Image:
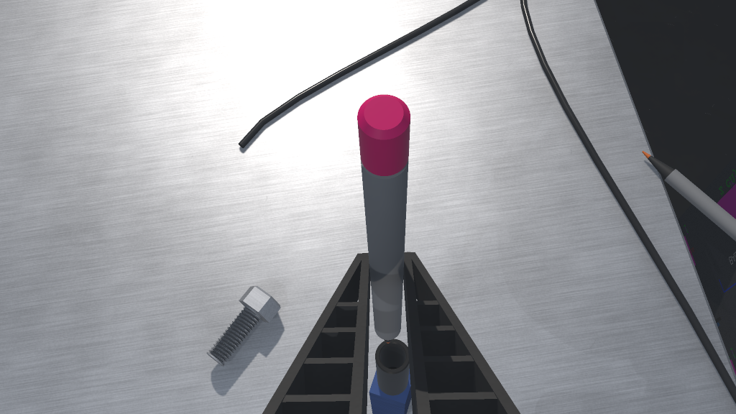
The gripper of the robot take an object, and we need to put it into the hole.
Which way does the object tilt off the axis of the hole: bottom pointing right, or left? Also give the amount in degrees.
0°
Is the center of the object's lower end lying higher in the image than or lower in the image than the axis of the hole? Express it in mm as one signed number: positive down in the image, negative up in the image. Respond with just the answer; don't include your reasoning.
-2
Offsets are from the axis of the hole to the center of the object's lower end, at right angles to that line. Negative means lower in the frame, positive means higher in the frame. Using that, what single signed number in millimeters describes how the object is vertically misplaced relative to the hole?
+2 mm
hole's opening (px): [392, 355]
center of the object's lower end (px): [388, 342]
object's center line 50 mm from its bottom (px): [387, 291]
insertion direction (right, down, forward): [0.03, 0.41, 0.91]
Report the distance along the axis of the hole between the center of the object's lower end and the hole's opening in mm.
Unclear when looking along the axis: about 1 to 25 mm. A side view would settle it.
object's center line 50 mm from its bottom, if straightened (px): [386, 291]
